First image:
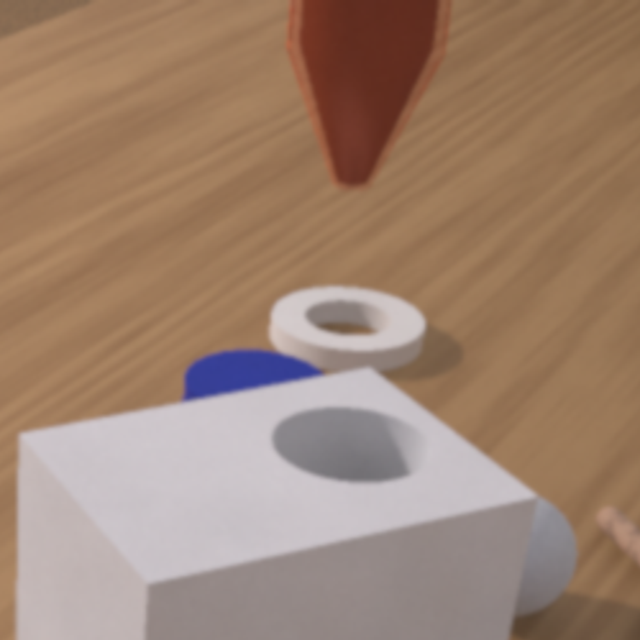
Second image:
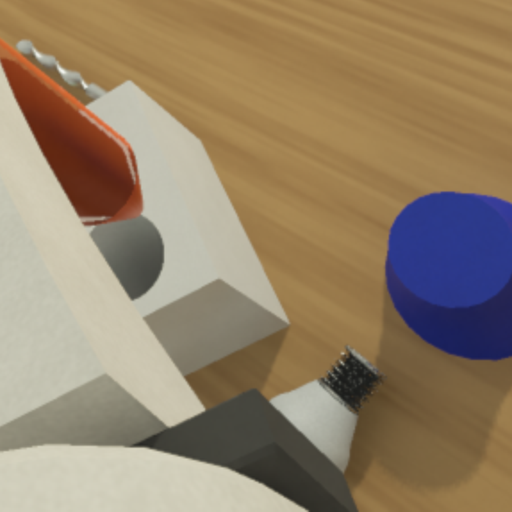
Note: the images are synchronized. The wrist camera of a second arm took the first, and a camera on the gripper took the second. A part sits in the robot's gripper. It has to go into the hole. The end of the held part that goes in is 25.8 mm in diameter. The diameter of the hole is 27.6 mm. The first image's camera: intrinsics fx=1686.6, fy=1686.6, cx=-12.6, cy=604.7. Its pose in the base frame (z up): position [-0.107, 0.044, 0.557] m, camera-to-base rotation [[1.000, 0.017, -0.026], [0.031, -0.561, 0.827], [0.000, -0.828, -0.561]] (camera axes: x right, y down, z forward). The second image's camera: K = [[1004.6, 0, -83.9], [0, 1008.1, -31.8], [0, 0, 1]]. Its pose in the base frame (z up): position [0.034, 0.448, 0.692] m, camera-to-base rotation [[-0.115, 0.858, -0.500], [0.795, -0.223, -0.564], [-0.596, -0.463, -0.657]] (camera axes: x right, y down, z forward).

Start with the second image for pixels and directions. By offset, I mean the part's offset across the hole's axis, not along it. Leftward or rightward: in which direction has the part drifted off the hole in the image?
Rightward

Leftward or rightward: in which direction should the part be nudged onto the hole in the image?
Leftward

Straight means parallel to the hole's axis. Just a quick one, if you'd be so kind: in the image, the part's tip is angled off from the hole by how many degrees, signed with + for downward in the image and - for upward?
+2°

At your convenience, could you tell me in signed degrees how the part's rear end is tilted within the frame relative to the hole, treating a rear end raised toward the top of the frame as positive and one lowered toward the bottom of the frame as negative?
+2°
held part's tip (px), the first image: (352, 184)
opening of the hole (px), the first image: (350, 443)
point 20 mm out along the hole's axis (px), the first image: (365, 338)
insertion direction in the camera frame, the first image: [0.00, 0.83, 0.56]
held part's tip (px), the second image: (132, 206)
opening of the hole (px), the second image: (122, 256)
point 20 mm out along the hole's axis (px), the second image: (90, 237)
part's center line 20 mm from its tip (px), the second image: (96, 180)
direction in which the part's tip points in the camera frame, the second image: [0.60, 0.48, 0.64]
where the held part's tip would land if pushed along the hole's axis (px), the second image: (193, 247)
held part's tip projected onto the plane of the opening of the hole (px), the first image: (327, 384)

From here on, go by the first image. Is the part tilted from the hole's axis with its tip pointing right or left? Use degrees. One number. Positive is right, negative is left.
1
